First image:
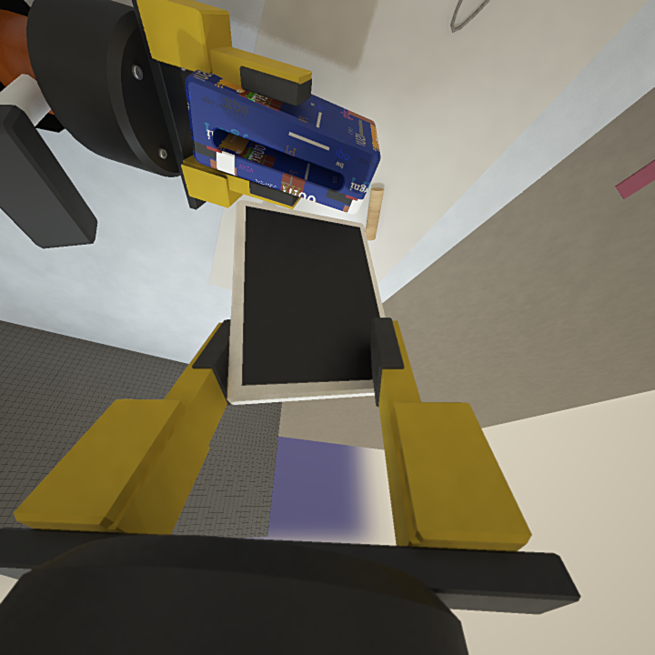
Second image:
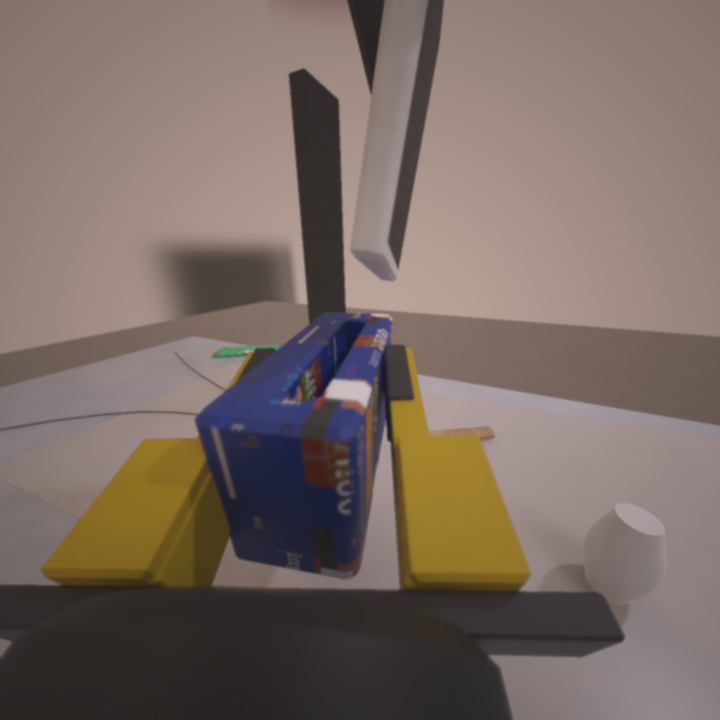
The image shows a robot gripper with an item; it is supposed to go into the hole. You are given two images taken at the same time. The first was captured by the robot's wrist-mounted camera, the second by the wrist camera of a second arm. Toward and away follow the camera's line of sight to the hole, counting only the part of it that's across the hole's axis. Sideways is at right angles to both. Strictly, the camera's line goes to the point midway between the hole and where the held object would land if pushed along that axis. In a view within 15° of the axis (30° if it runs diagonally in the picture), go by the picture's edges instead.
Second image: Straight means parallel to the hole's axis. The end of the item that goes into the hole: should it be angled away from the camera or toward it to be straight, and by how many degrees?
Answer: Away from the camera, 11°
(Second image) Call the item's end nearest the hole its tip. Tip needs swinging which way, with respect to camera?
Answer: Away from the camera.
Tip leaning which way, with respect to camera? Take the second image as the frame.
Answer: Toward the camera.
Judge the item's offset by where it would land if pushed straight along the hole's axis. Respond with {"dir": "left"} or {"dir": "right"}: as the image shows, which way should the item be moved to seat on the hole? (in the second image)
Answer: {"dir": "left"}
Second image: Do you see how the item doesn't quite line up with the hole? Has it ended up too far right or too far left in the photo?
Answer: It's ended up too far right.
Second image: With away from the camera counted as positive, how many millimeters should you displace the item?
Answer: -15.5 mm
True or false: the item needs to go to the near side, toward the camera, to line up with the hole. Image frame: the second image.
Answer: True
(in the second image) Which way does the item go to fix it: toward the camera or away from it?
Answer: Toward the camera, 15.5 mm.
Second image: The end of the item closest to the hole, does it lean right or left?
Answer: It leans left.
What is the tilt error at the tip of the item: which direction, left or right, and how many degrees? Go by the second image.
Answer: Left, 10°
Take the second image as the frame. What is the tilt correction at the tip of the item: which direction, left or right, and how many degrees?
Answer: Right, 10°
